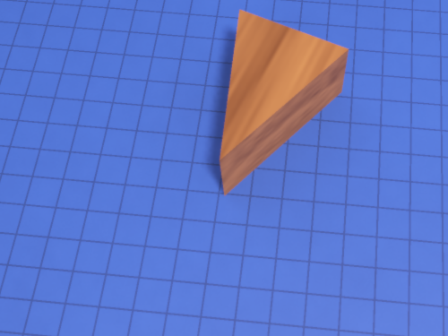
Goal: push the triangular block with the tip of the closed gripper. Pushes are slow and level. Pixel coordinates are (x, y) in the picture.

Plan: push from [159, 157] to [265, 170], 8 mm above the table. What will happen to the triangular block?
It slides, and turns counterclockwise by about 30° (seen from above).
